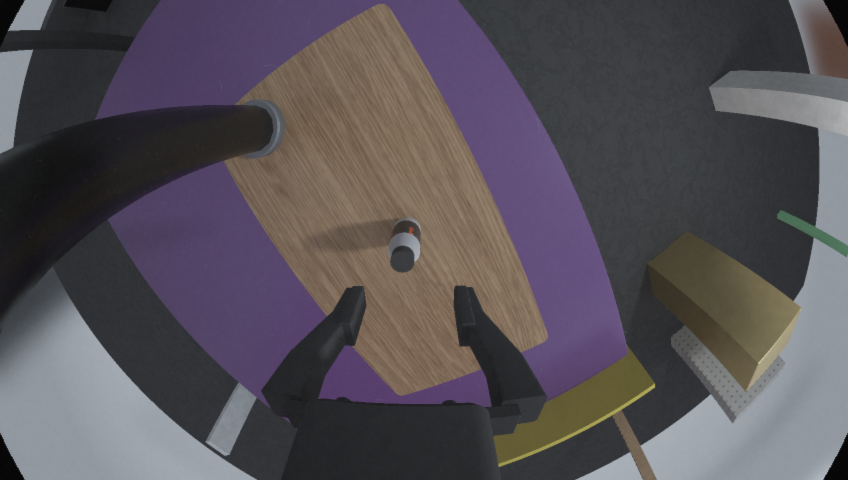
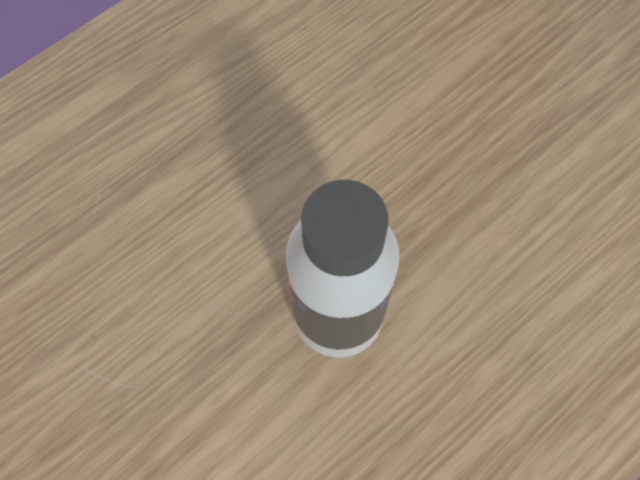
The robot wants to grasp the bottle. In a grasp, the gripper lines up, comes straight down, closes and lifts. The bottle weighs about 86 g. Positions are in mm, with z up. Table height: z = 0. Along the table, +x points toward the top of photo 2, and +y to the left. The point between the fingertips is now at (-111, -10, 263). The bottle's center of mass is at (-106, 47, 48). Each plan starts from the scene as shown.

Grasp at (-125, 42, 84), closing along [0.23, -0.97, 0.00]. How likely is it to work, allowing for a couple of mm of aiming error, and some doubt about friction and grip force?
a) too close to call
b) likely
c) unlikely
c

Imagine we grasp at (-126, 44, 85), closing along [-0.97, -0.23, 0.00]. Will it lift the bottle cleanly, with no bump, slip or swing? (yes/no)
no

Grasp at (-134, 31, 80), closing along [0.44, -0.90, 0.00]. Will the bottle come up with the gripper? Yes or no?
No

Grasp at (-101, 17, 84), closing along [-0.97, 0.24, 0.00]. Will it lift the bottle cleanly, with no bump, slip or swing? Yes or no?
No

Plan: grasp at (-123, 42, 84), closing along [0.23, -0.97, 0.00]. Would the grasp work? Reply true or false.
false

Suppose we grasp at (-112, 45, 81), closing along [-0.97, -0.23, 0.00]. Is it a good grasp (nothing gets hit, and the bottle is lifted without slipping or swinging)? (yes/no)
yes

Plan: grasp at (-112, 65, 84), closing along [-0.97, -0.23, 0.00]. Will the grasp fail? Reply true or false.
true

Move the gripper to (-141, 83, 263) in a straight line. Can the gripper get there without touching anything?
Yes

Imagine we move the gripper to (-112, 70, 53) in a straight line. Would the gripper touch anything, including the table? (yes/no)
no

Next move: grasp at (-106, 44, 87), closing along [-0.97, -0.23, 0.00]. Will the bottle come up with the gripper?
Yes
